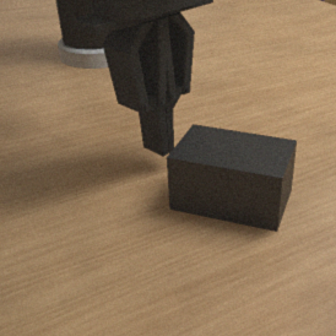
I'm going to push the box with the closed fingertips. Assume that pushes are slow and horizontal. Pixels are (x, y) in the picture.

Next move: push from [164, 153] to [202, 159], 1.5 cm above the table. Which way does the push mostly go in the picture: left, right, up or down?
right

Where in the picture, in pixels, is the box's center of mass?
[233, 175]

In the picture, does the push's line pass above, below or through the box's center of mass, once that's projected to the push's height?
Above it

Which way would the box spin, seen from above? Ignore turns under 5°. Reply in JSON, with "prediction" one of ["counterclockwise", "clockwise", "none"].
{"prediction": "clockwise"}
